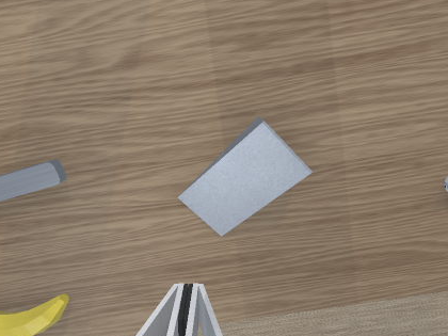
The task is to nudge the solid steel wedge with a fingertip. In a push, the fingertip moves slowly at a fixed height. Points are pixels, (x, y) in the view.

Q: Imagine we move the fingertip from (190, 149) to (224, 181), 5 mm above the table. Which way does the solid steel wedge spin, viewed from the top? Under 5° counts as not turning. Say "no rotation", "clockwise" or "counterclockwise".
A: counterclockwise
